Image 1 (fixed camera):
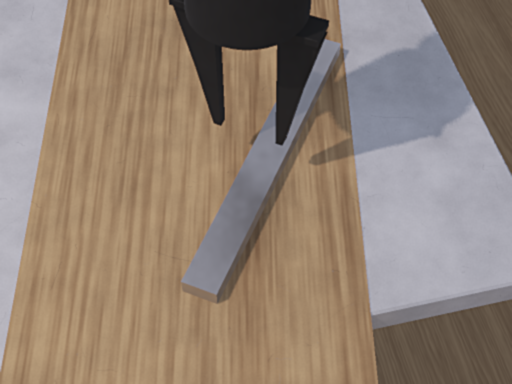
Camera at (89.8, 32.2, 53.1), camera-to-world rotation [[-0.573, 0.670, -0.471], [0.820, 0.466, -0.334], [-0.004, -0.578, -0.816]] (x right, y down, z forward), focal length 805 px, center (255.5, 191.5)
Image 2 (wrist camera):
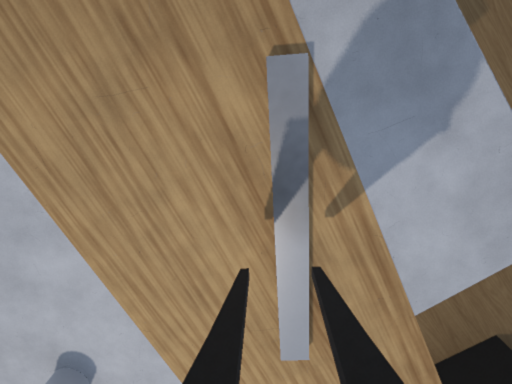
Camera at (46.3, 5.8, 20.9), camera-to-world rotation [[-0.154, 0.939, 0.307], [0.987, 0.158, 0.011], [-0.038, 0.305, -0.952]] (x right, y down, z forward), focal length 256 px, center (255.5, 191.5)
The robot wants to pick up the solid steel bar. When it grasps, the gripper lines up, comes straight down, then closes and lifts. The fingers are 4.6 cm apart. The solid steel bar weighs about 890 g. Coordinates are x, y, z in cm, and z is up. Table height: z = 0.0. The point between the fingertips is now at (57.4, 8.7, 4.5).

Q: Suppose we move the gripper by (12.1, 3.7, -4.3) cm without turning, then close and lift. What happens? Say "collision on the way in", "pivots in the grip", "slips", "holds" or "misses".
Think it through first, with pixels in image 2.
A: Open fingertips: (269, 349) and (313, 349)
Their height above the table: 0.2 cm
Way in: clear.
The fingers overlap it by 1.3 cm from their tips.
Width at the pads: 2.8 cm
Once gripped, the pads press on it head-on.
Weight: about 890 g
Center of mass: (291, 233), 13.7 cm horizontally from the middle of where it's gripped
That's more twist than the pads can resist.
Answer: pivots in the grip
